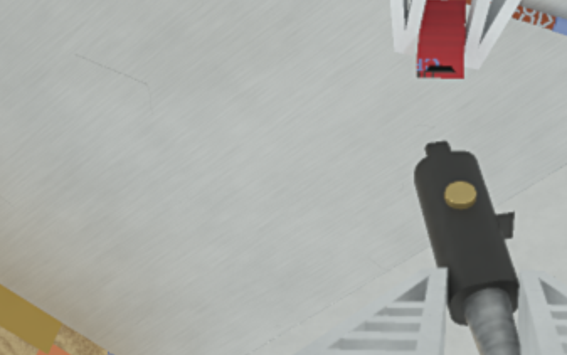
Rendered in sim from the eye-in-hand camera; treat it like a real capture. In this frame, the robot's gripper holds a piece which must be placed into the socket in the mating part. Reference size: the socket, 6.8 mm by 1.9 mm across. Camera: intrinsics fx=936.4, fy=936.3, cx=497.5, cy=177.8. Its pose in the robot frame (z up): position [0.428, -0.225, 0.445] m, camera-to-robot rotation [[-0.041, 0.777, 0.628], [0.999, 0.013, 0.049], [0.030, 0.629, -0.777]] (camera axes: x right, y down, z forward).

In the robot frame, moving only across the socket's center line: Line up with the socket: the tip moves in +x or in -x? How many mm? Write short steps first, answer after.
Move right ≈ -0.1 mm, along [0.04, 1.00, 0.01]
Move away from the camera ≈ -3.5 mm, along [0.99, -0.04, -0.12]
x: -0.1 × 0.04 + -3.5 × 0.99 = -3.5 mm
Answer: 3.5 mm -x
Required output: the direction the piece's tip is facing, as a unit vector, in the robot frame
[-0.11, -0.23, -0.97]
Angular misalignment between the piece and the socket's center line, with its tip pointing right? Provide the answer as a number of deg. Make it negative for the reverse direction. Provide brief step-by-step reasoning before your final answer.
Tip at (436,143)
50 mm back along its center line: (493,327)
If it were straight, that would be at (426,333)
The difference has a component of 66.4 px right
At about 5.49 px/mm, that's 66.4 / 5.49 = 12.1 mm
Its back end leans asin(12.1 / 50) = 14° that way, so its tip points left
Answer: -14
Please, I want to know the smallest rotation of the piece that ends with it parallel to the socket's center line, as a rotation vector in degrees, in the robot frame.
[14, 0, -2]
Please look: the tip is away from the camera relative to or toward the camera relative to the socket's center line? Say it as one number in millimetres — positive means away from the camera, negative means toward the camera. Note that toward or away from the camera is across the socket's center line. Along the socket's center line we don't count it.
3.5
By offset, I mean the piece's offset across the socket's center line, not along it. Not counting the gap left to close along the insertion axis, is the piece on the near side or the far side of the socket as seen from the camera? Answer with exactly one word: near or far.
far
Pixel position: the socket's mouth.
(440,69)
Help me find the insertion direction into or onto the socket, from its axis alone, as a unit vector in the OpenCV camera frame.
[-0.01, -0.72, 0.70]
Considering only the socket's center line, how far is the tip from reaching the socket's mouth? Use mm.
21.3 mm
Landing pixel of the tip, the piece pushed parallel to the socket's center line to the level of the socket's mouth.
(440,80)
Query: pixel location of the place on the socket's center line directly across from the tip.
(436,131)
